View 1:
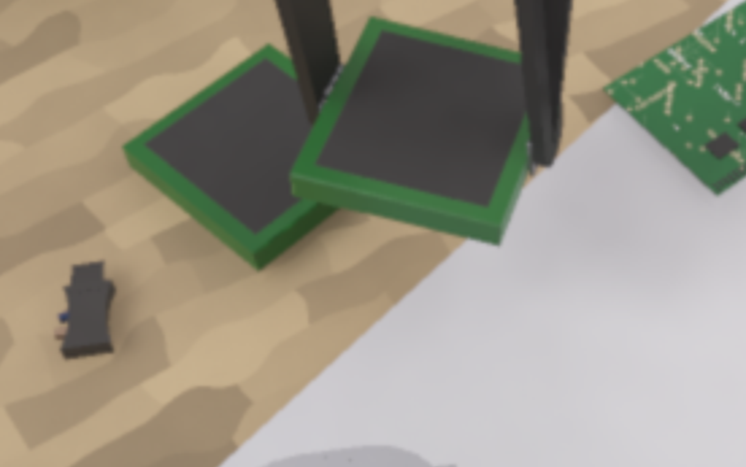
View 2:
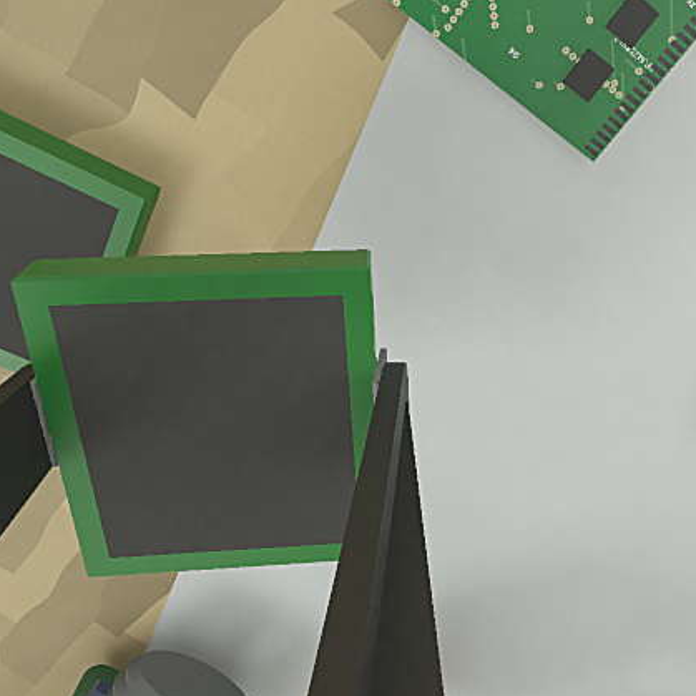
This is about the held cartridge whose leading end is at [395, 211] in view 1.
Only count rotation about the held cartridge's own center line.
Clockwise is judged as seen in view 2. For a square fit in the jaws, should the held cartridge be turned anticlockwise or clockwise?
Clockwise
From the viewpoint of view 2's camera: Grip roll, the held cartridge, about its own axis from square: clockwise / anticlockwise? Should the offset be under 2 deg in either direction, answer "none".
Anticlockwise
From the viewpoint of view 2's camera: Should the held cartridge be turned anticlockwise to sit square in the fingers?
No
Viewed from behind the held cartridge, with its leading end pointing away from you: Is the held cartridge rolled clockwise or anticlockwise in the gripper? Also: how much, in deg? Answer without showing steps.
6 deg anticlockwise
